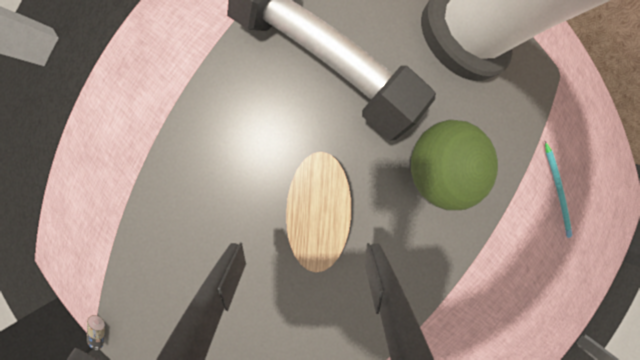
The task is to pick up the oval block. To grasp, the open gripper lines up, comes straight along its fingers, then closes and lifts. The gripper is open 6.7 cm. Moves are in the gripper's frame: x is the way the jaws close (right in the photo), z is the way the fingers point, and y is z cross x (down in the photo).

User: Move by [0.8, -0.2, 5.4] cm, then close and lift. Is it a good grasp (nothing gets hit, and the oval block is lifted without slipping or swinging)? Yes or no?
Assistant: Yes

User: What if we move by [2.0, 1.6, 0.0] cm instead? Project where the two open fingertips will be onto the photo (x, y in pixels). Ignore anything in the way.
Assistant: [282, 276] and [396, 273]

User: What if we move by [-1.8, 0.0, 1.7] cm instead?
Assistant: [224, 236] and [331, 238]
